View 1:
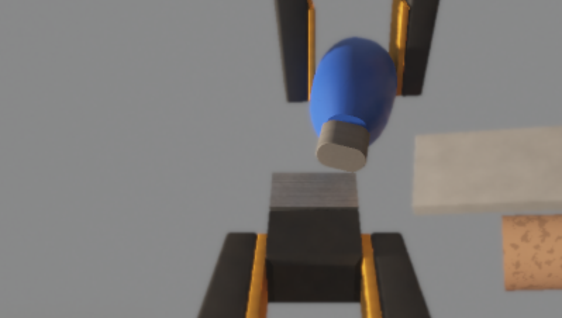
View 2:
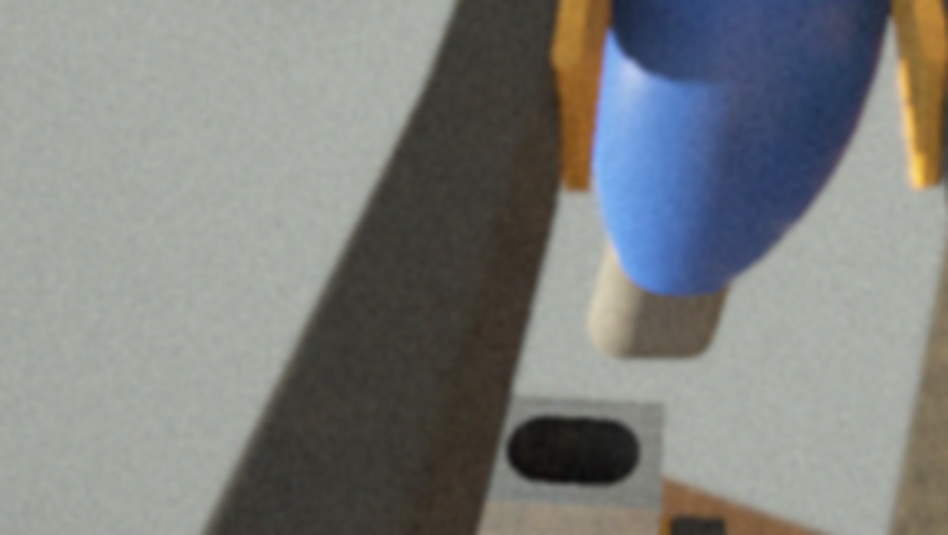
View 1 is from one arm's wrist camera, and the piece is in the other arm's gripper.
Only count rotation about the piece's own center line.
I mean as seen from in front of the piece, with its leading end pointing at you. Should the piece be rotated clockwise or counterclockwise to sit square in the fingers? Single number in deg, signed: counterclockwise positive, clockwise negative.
11
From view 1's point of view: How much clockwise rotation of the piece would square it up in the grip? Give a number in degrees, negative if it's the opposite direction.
-11
